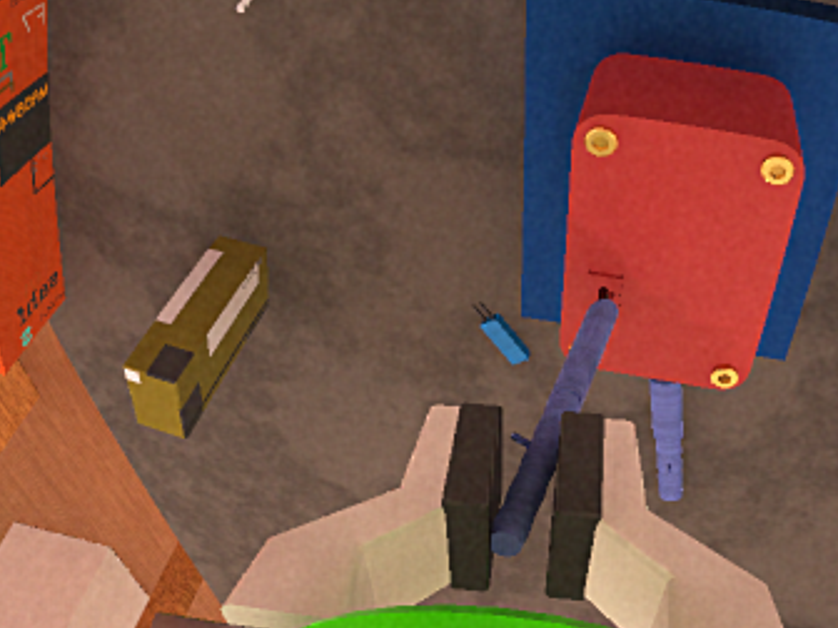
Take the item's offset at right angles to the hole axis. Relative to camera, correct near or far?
Far

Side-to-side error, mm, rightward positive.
1.3 mm

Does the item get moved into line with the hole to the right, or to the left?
left

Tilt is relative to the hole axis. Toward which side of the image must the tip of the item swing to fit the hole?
Left

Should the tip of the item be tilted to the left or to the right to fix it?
The tip should be tilted to the left.

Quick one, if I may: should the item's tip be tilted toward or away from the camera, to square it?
Away

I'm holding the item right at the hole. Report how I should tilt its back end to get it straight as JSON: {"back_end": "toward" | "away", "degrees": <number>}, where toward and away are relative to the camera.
{"back_end": "toward", "degrees": 2}
